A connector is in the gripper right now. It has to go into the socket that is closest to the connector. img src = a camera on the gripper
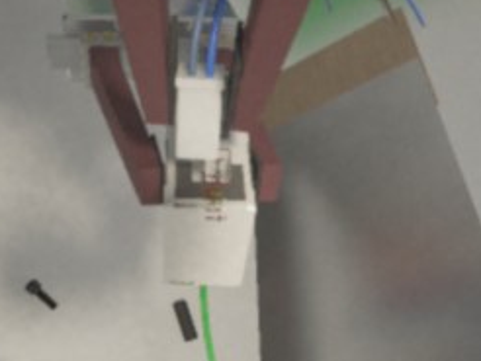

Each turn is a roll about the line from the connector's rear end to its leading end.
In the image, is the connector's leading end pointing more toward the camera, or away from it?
away
